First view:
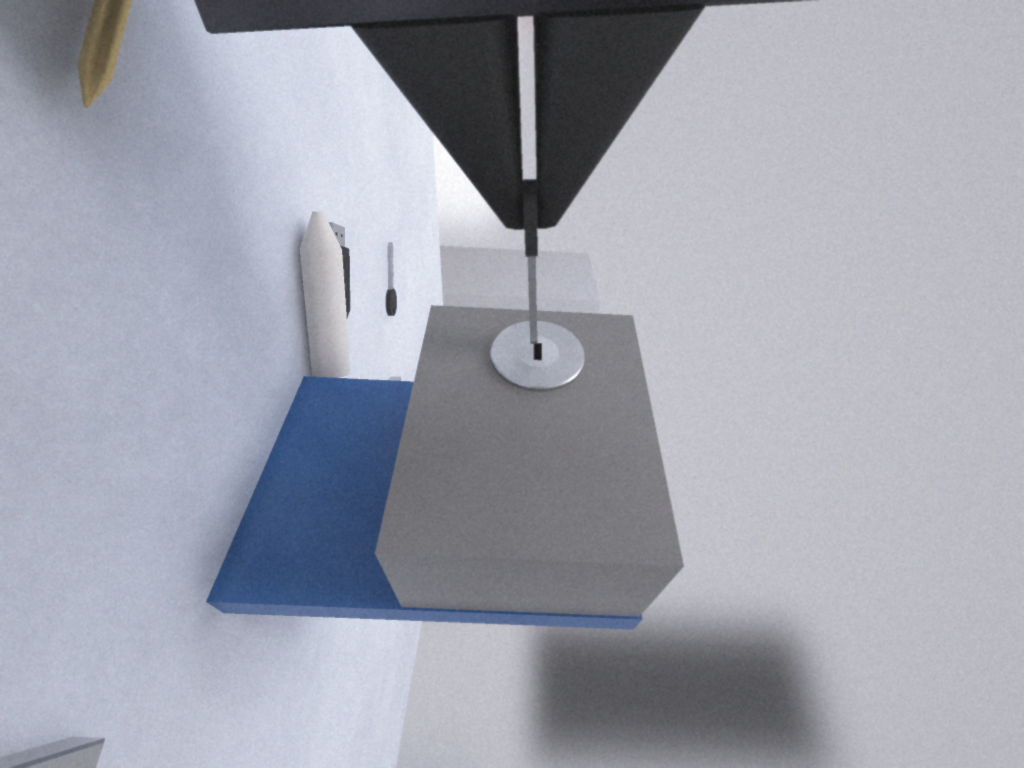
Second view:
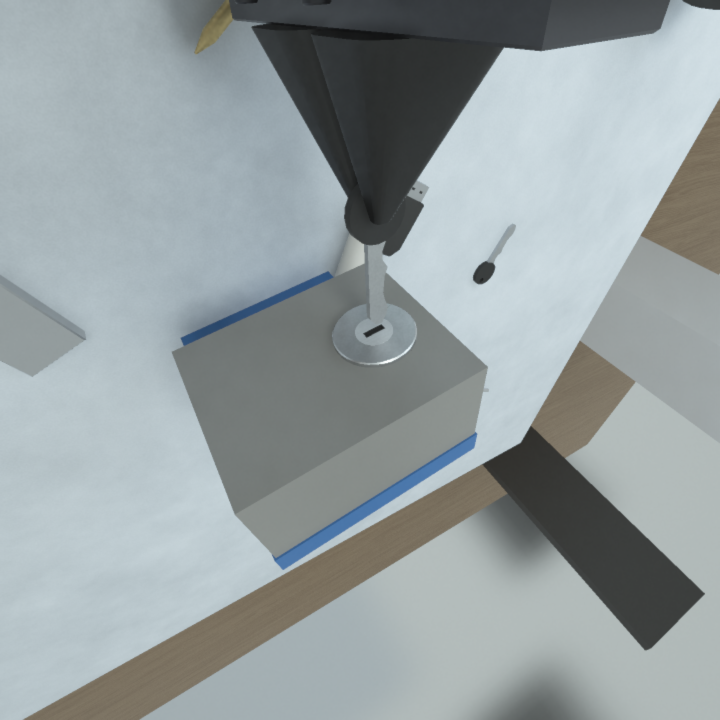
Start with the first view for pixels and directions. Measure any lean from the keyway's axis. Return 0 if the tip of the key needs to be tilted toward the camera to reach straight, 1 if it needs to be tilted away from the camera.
1
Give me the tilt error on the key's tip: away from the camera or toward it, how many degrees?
Toward the camera, 7°
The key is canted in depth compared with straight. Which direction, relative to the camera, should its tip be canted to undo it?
Away from the camera
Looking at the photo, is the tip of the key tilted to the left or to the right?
To the right.
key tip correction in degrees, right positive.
-6
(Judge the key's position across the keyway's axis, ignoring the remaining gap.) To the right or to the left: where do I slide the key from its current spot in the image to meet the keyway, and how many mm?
To the right, 1.5 mm
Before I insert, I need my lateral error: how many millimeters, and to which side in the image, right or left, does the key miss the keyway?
1.5 mm, left
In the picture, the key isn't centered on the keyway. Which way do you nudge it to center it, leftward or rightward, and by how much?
Rightward, 1.5 mm
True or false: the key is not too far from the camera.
False
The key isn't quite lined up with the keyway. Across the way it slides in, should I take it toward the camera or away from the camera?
toward
